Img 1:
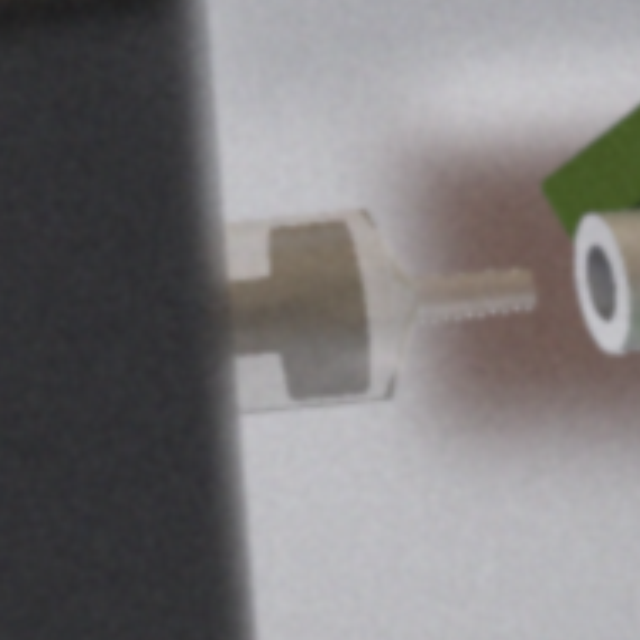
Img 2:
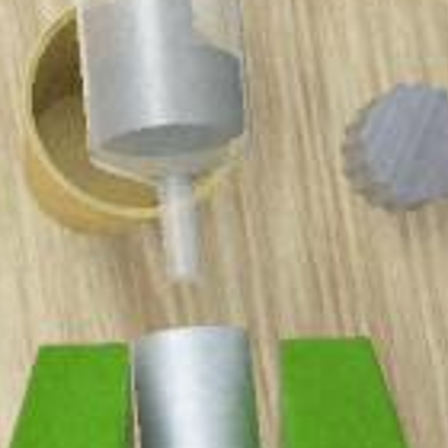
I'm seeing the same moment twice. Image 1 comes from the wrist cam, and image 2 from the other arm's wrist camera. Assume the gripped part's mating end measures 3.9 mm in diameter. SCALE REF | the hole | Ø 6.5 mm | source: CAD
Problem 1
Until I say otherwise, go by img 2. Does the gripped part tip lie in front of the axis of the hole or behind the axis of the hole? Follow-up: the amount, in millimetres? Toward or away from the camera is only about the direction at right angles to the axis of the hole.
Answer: 0.3 mm behind
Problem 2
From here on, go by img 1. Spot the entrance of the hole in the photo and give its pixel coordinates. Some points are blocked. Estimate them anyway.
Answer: x=600, y=283
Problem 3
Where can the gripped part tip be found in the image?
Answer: x=529, y=288
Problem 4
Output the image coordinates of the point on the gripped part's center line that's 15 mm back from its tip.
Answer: x=344, y=307
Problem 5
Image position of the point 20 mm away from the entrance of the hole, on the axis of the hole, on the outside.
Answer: x=353, y=307
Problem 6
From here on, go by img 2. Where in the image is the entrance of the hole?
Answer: x=190, y=337
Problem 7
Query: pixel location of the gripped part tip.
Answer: x=184, y=278
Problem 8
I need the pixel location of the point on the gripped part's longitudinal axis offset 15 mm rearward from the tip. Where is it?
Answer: x=170, y=126
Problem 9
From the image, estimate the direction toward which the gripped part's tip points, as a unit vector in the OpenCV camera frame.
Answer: [0.09, 0.99, -0.10]
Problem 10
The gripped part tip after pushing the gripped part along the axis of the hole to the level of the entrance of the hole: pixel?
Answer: x=190, y=338
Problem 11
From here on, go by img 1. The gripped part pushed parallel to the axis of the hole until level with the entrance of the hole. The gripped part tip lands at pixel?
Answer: x=601, y=280
